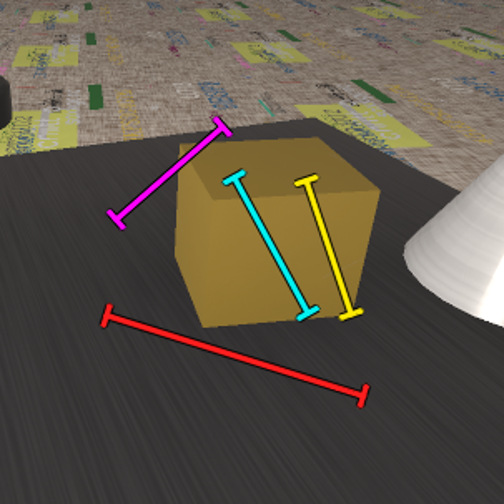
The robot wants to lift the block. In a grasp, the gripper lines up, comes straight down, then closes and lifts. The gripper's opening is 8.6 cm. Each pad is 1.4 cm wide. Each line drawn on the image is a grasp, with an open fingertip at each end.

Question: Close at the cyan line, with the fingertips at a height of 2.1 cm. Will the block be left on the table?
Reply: No
